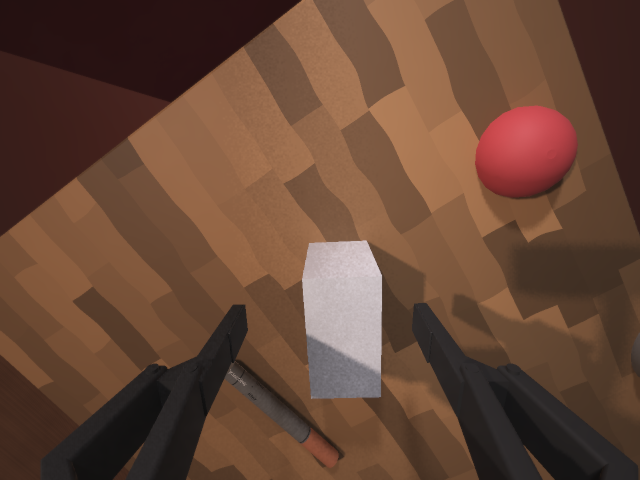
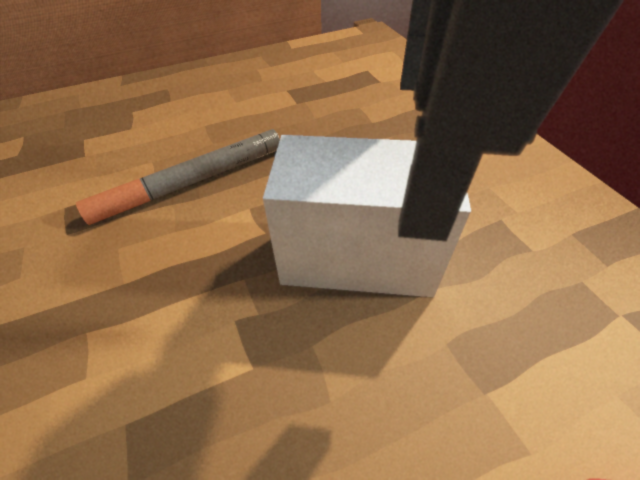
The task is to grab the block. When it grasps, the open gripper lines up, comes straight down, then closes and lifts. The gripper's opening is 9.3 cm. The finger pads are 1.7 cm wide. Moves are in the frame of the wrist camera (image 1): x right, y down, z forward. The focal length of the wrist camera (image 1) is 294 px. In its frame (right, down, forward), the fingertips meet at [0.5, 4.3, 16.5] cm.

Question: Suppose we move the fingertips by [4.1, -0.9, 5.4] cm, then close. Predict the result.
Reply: A finger hits the block on the way in.
